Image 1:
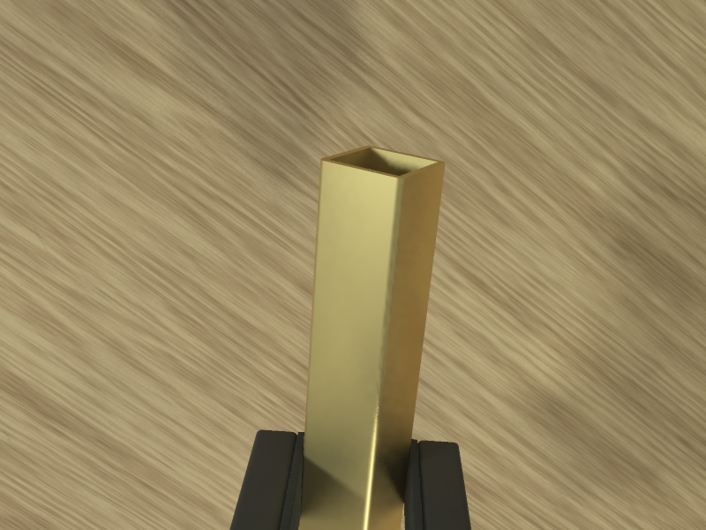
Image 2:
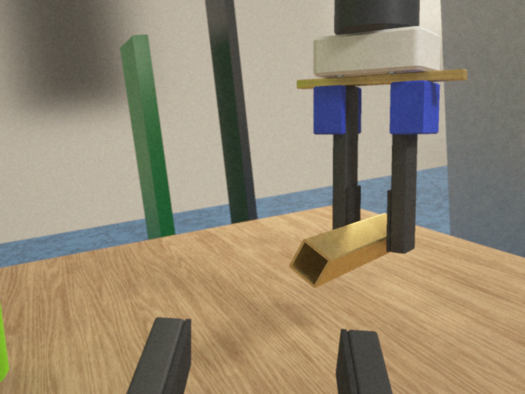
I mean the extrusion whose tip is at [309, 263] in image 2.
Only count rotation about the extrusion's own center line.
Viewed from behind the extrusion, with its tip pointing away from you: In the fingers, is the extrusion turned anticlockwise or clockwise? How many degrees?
30.4° anticlockwise

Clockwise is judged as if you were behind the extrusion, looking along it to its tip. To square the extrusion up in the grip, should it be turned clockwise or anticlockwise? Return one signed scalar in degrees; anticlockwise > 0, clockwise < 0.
-30.4

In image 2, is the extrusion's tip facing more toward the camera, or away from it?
Toward

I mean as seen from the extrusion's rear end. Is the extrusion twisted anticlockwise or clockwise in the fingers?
Anticlockwise

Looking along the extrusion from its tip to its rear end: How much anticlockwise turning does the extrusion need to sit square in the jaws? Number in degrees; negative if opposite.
+30.4
